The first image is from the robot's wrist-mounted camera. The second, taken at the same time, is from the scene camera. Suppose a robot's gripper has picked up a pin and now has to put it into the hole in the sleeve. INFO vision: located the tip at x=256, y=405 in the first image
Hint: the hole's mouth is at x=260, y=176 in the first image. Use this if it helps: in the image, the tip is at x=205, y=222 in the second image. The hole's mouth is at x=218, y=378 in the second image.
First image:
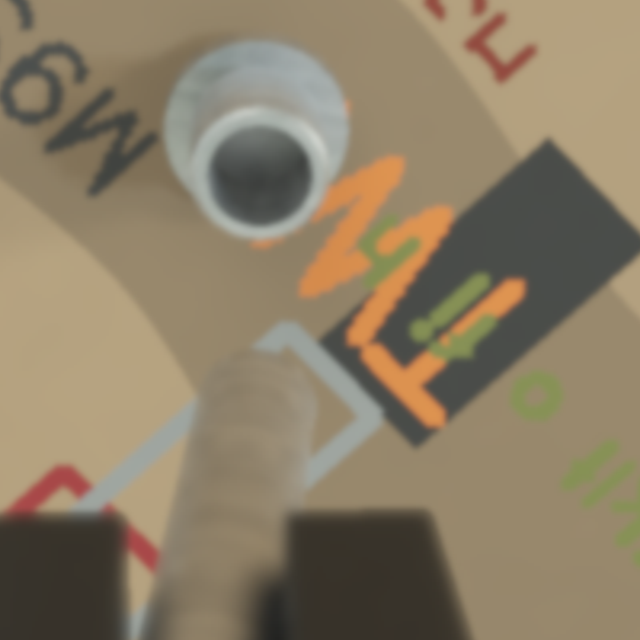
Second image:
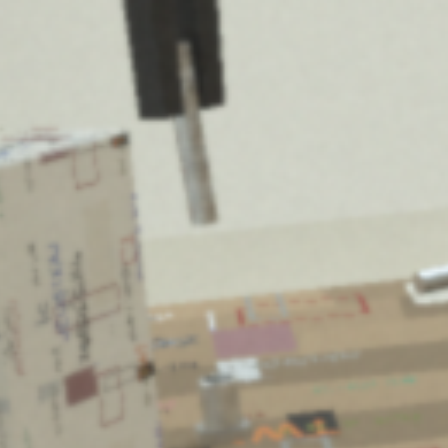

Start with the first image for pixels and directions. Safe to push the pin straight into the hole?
Not yet. Swing the pin's tail end 4.9° right, pivoting on its tip. Move the pin 1.3 mm right and 1.9 mm toward the camera. Then slide it straight in.

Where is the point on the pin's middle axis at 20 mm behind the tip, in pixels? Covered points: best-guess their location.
x=232, y=535

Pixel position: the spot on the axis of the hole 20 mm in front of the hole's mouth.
x=267, y=262

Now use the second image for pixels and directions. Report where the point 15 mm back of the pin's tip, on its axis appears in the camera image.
x=194, y=164

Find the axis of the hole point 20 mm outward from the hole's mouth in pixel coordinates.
x=210, y=301

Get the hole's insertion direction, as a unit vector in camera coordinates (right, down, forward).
[0.09, 0.98, 0.16]

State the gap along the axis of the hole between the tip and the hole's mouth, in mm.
40.9

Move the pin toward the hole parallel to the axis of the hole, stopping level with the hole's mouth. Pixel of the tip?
x=221, y=380

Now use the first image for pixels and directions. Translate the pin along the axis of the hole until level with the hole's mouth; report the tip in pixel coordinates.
x=244, y=202
